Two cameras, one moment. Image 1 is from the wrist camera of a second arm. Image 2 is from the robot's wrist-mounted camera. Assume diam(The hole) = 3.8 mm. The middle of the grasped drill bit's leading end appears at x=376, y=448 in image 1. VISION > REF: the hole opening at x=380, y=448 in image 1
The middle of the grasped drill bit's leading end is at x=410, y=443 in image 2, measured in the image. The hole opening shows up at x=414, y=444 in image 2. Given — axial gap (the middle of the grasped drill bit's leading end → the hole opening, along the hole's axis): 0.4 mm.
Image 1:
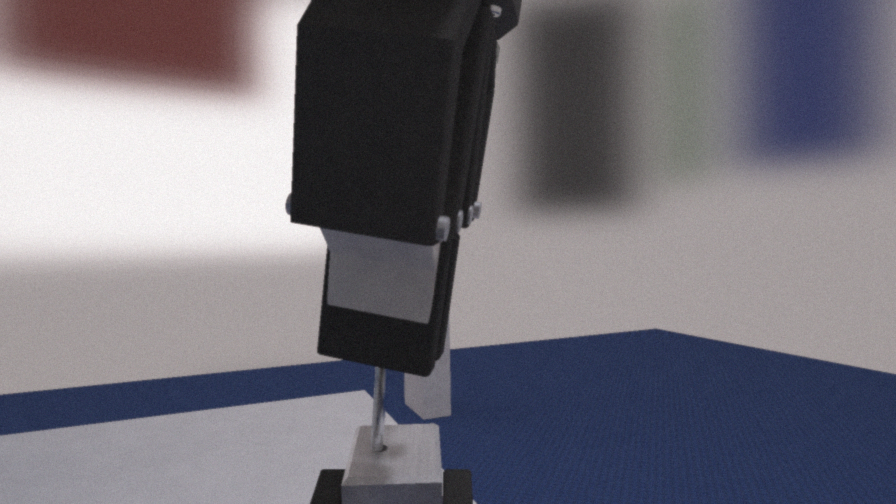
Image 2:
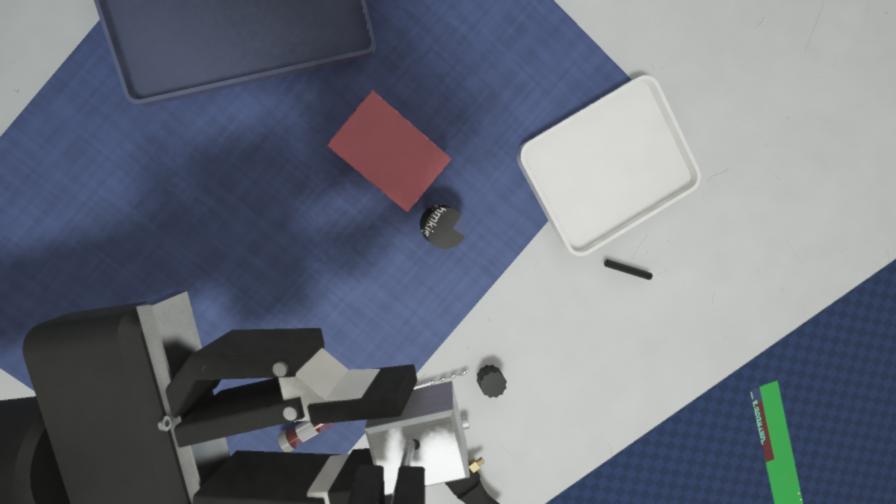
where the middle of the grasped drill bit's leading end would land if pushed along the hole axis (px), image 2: x=410, y=442
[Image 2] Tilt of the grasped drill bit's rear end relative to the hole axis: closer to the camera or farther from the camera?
farther
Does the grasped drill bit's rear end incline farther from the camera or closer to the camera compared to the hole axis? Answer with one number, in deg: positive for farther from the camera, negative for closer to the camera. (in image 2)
+8
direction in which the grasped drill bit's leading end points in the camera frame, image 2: [0.08, -0.27, 0.96]
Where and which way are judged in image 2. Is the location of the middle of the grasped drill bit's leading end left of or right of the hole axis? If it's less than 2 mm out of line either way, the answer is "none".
none
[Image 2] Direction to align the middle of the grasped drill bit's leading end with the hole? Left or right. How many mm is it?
right, 1.3 mm
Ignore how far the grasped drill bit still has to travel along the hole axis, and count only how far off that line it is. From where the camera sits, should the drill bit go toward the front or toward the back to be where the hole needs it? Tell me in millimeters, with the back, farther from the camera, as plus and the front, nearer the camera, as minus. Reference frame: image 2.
+0.6 mm
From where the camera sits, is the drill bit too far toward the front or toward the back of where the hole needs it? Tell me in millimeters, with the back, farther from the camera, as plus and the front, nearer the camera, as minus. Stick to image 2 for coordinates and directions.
-0.6 mm
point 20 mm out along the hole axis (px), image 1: x=378, y=373
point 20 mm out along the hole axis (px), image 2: x=410, y=482
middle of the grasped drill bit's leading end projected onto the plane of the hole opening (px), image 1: x=376, y=450
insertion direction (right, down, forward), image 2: [-0.01, -0.15, 0.99]
